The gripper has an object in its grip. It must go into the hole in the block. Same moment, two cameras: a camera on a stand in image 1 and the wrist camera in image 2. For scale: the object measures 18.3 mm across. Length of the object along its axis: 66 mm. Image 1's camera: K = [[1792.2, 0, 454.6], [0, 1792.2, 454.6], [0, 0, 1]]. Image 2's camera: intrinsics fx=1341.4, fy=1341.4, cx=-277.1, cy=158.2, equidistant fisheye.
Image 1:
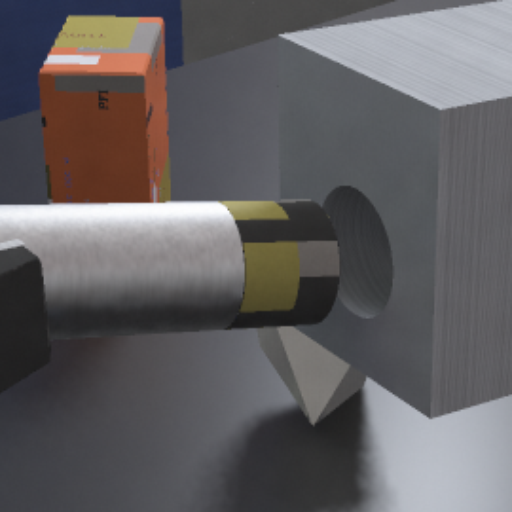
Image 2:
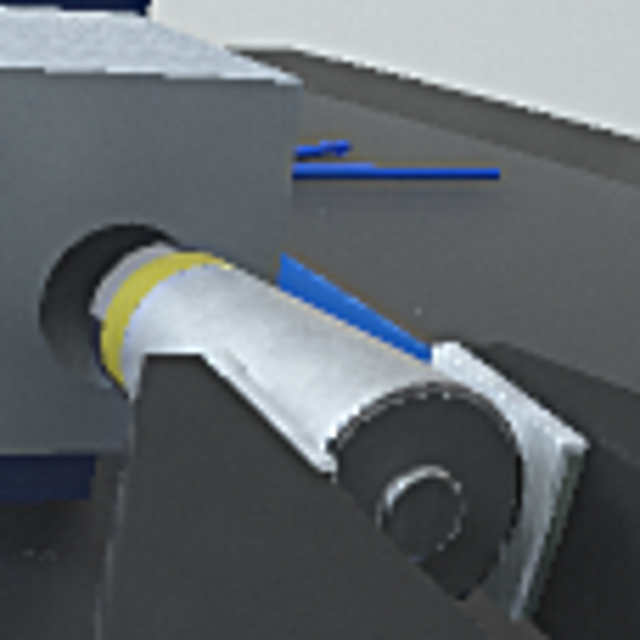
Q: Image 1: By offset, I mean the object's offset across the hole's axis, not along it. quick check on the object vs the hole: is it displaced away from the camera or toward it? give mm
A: toward the camera, 2.5 mm
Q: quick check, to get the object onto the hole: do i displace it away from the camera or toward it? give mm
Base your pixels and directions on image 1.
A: away from the camera, 2.5 mm
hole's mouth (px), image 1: [355, 252]
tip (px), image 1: [311, 262]
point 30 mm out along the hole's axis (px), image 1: [179, 293]
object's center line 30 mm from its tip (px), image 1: [120, 269]
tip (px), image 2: [165, 322]
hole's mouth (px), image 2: [120, 305]
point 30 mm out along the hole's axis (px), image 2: [212, 404]
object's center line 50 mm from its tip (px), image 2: [335, 448]
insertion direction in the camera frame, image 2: [-0.04, -0.23, 0.97]
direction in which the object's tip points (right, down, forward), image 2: [0.04, -0.08, 1.00]
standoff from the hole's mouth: 9.1 mm
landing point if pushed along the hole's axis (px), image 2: [139, 296]
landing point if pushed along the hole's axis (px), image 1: [363, 250]
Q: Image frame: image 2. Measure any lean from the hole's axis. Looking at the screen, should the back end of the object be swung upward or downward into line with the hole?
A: downward
